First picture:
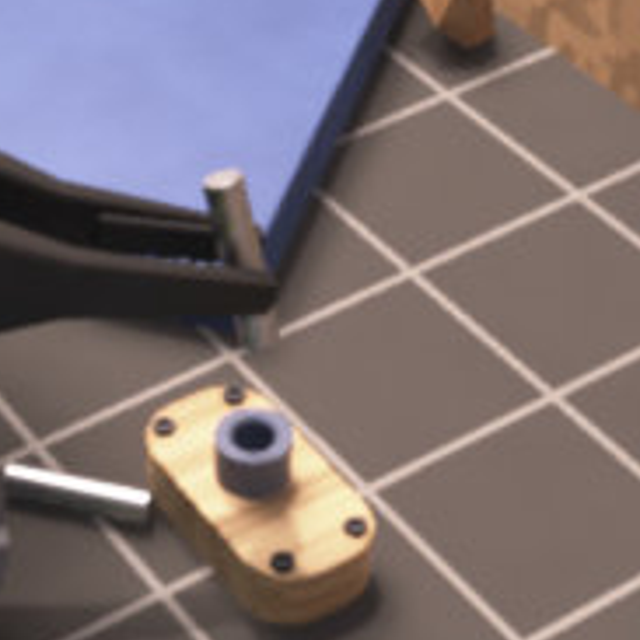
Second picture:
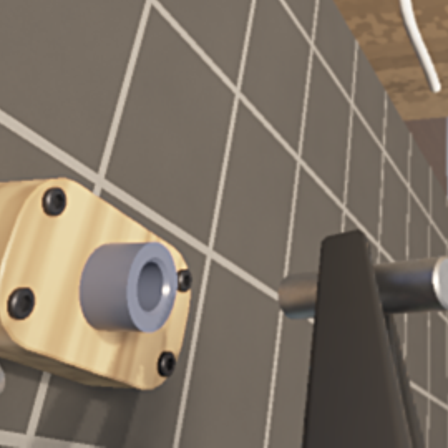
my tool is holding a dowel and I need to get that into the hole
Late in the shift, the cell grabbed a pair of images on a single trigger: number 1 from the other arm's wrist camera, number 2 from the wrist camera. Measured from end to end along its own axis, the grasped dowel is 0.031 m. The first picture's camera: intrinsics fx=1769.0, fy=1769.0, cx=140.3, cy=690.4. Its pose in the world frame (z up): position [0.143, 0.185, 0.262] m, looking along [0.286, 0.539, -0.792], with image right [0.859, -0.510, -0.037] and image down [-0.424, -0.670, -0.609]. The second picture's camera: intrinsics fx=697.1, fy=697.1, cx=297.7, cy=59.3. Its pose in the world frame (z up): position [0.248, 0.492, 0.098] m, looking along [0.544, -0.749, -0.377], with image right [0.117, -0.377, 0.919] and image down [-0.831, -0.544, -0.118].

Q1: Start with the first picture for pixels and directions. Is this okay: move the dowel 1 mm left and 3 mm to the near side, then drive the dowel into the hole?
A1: Not yet. That move goes the wrong way. Swing the dowel's back end 13.5 degrees right and 17.0 degrees to the near side, pivoting on its leading end. Move the dowel 1 mm left and 3 mm to the far side. Then slide it straight in.
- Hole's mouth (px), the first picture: [253, 434]
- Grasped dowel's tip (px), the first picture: [261, 342]
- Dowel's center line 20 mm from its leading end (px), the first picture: [236, 236]
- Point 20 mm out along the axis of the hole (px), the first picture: [255, 354]
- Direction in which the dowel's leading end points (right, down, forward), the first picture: [0.25, 0.80, 0.55]
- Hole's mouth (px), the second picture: [153, 286]
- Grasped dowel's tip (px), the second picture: [291, 296]
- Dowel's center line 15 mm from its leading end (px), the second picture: [362, 290]
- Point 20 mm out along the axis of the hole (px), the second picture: [255, 287]
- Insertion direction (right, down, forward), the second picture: [-0.92, 0.12, 0.38]
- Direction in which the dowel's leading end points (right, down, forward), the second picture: [-0.71, 0.28, 0.64]
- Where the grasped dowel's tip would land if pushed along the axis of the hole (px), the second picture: [161, 295]
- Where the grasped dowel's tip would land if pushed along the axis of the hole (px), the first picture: [258, 444]
